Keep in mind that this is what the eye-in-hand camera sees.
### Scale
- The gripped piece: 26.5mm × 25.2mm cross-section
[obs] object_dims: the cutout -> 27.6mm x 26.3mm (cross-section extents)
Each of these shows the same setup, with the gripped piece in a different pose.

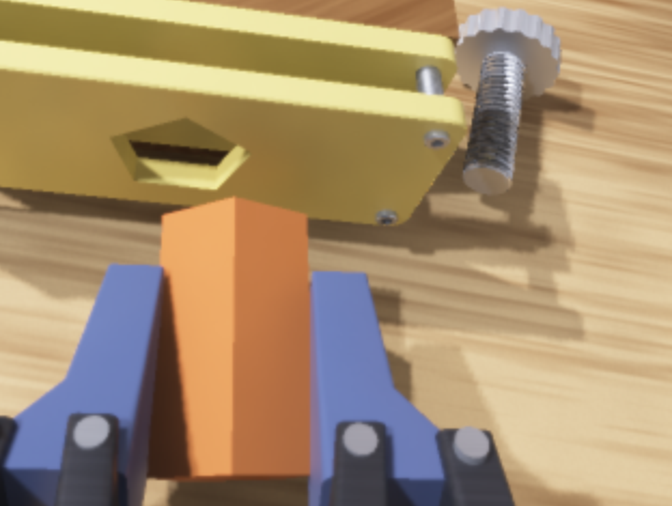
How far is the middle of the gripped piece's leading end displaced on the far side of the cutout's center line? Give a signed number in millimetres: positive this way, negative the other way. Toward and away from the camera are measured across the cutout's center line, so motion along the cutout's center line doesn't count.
1.1
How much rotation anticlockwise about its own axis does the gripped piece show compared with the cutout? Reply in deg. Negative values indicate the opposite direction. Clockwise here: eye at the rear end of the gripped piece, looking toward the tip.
8
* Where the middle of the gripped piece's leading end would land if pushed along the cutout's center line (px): x=238, y=164

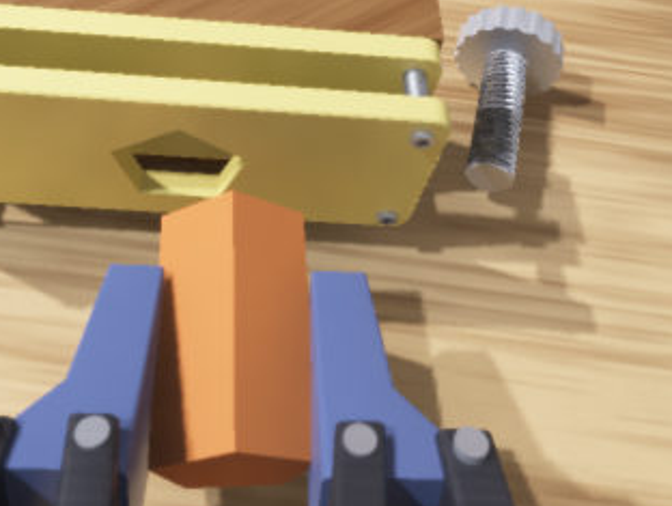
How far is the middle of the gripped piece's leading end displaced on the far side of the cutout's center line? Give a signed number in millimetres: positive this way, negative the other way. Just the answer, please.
-3.9
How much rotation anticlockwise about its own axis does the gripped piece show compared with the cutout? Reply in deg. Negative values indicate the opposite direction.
3
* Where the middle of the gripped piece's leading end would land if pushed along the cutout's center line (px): x=236, y=162

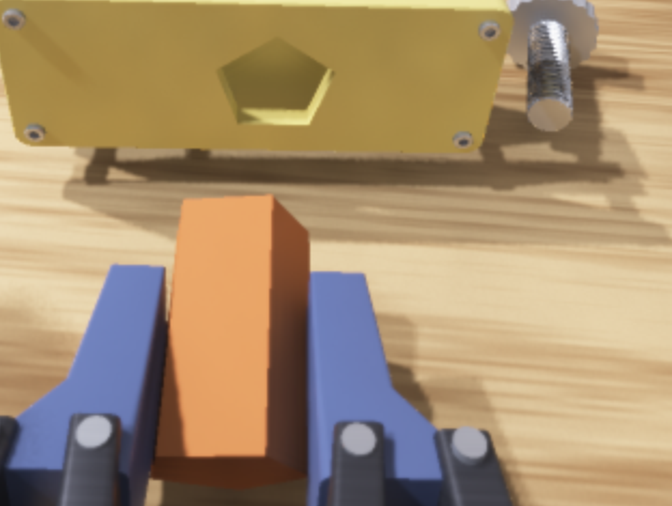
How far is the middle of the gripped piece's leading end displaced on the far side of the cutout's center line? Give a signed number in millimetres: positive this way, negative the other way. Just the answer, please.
2.1
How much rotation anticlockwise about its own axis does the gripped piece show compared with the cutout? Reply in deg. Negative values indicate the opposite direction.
-26
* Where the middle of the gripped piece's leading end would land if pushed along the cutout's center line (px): x=242, y=93

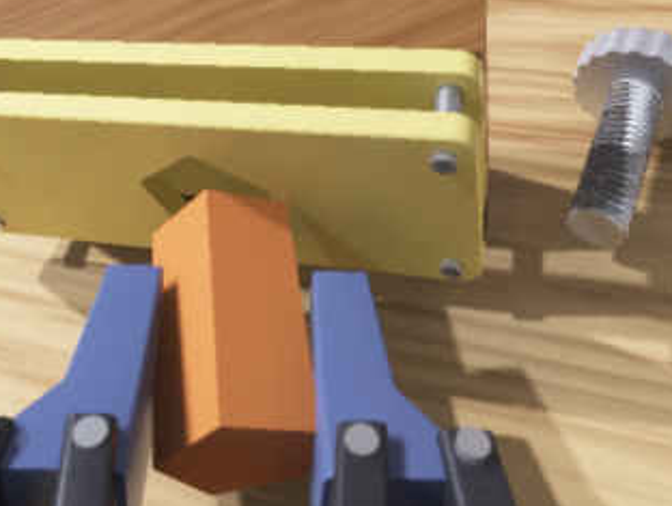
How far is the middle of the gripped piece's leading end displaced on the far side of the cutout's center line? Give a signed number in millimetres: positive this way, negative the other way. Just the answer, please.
1.0
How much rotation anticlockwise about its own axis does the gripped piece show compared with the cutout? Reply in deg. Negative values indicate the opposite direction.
1
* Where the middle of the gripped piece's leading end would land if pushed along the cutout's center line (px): x=231, y=211

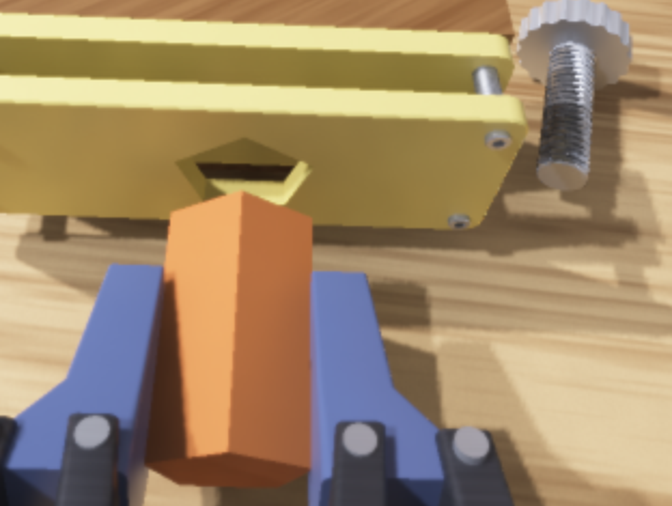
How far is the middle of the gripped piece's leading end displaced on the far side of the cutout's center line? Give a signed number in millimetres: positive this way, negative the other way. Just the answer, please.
0.0
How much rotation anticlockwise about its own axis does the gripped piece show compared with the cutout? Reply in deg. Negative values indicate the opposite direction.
0
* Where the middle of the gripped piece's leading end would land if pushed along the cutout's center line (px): x=244, y=175

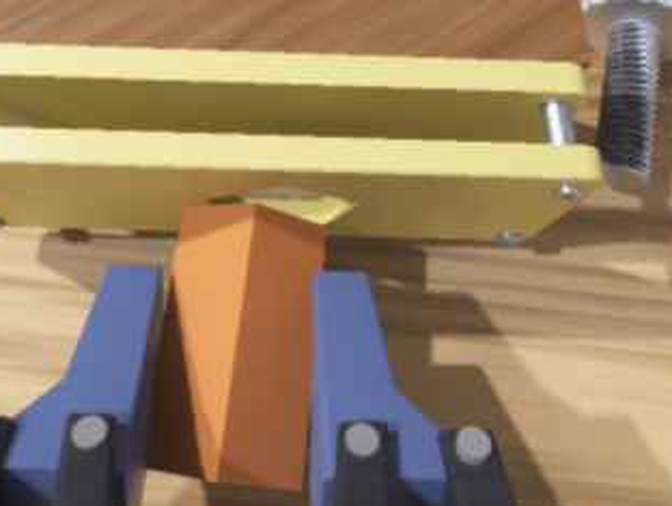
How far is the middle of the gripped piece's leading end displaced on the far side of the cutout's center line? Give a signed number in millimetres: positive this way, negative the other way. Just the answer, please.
4.5
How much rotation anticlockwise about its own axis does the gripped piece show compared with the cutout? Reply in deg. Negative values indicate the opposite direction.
0
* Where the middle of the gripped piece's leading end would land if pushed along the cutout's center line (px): x=255, y=214

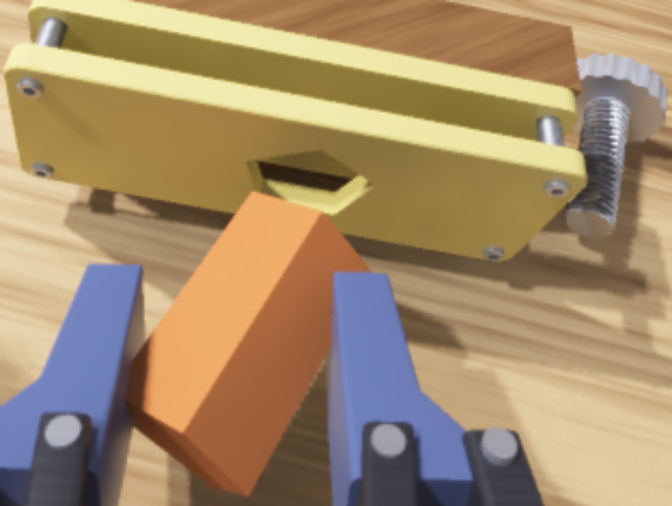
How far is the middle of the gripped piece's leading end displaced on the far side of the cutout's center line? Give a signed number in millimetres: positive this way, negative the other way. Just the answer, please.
-7.6
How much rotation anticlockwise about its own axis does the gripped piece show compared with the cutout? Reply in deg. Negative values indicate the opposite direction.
-1
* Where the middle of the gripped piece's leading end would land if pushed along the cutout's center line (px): x=313, y=166

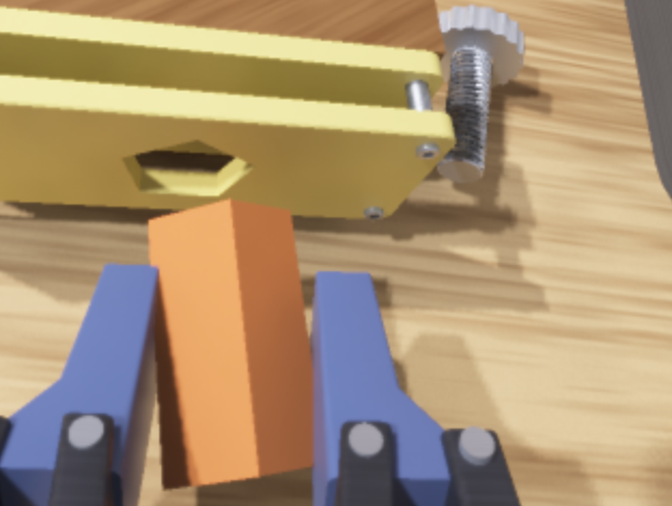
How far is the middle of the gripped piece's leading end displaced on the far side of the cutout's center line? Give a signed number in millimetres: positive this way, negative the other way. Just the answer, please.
-10.0
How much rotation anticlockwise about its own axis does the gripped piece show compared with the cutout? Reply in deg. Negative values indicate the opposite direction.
1
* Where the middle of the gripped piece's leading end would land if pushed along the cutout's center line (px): x=217, y=149
